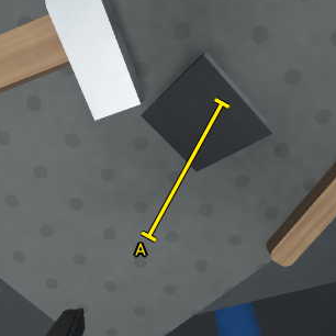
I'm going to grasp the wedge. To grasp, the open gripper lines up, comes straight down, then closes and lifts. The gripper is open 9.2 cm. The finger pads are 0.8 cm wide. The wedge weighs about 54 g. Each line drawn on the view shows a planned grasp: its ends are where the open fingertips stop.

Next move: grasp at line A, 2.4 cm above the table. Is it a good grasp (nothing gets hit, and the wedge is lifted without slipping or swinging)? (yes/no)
no
